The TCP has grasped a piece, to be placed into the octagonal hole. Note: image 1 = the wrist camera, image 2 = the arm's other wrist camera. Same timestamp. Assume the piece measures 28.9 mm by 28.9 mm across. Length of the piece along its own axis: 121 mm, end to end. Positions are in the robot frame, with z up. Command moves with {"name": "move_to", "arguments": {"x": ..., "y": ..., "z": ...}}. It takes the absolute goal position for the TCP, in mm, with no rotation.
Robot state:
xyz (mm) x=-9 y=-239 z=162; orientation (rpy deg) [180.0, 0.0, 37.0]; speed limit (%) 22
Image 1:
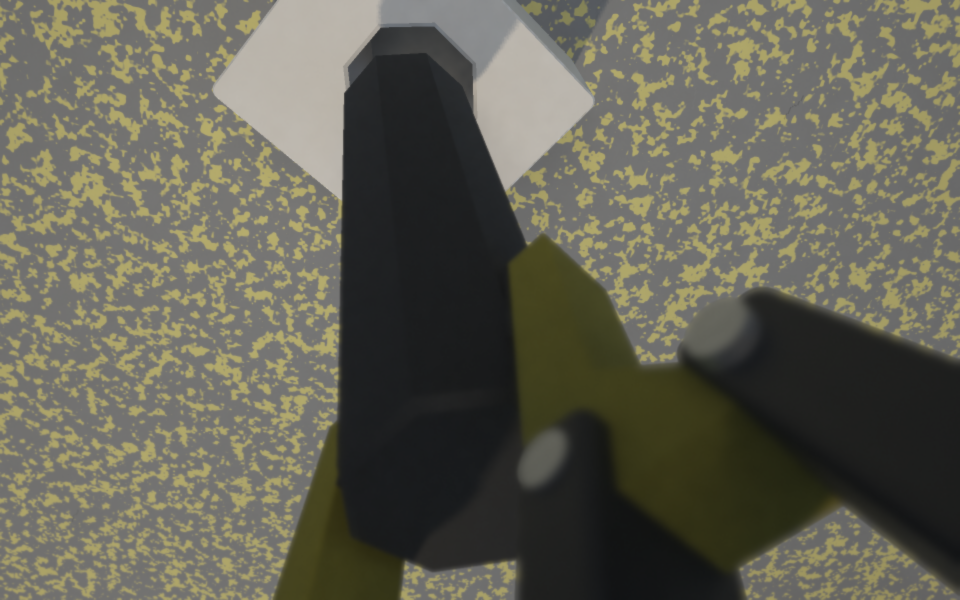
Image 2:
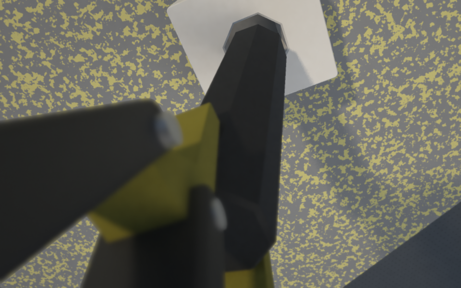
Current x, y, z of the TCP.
x=-9 y=-239 z=162
